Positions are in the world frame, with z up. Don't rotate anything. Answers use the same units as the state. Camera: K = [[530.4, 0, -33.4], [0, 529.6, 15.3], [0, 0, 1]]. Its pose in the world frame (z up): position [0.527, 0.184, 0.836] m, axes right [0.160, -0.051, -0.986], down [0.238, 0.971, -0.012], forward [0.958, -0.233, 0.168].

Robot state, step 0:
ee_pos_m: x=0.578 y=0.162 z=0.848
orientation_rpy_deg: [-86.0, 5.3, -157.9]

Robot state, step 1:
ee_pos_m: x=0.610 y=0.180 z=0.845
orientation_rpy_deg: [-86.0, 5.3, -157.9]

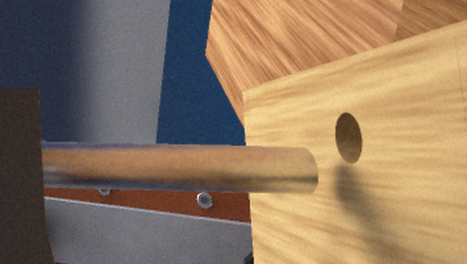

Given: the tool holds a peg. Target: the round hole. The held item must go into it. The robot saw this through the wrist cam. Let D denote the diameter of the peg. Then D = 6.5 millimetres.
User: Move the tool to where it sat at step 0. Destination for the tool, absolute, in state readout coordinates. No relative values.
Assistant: x=0.578 y=0.162 z=0.848

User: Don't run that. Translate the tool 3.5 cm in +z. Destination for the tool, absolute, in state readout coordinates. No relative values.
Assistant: x=0.610 y=0.180 z=0.880

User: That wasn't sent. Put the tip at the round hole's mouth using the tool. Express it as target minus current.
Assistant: x=-0.004 y=-0.005 z=-0.004
